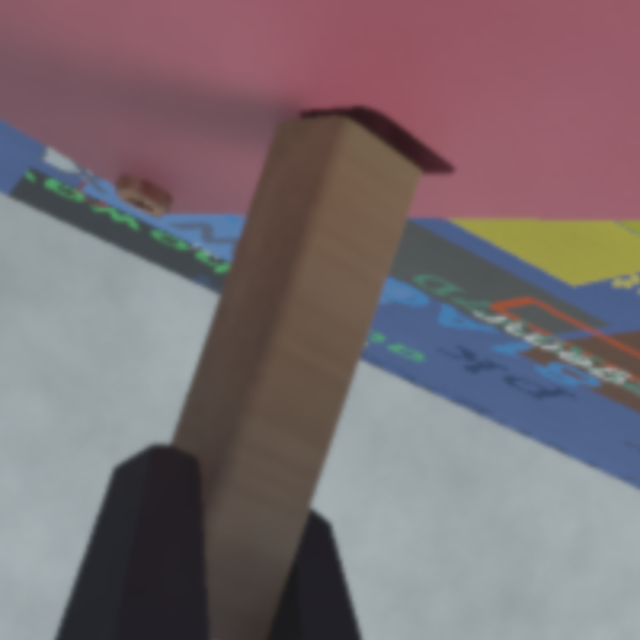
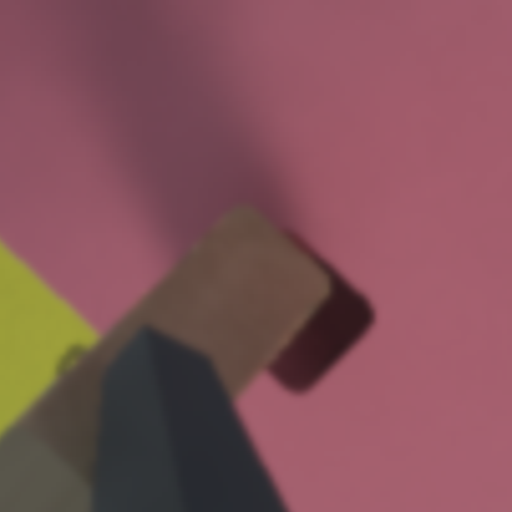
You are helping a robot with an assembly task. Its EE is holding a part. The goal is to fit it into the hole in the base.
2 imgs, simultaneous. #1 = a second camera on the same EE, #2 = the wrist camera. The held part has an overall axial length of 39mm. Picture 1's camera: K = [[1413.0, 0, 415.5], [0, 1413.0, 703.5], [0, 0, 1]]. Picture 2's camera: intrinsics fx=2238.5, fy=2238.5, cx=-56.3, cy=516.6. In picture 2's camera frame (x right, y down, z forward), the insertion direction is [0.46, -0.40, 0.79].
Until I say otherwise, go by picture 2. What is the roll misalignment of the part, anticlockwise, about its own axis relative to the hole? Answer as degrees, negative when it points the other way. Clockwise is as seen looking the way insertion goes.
0

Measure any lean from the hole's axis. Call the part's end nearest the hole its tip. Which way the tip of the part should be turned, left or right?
It should be turned to the right.

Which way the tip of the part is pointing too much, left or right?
It points too much to the left.

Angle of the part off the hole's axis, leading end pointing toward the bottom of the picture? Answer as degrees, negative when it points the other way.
-1

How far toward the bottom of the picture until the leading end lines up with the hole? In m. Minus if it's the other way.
0.0018
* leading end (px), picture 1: (349, 149)
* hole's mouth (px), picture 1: (377, 142)
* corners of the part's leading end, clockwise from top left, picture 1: (270, 123), (344, 114), (428, 175), (353, 180)
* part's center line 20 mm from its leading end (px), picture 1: (265, 400)
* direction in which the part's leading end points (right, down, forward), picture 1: [0.32, -0.95, 0.00]
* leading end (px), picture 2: (250, 283)
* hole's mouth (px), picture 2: (291, 312)
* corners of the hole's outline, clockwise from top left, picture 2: (282, 219), (384, 314), (299, 403), (201, 311)
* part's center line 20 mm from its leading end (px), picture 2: (148, 393)
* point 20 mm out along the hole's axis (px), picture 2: (185, 417)
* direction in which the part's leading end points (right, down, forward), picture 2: [0.43, -0.43, 0.79]
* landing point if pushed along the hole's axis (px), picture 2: (252, 281)
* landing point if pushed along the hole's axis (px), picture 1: (350, 145)
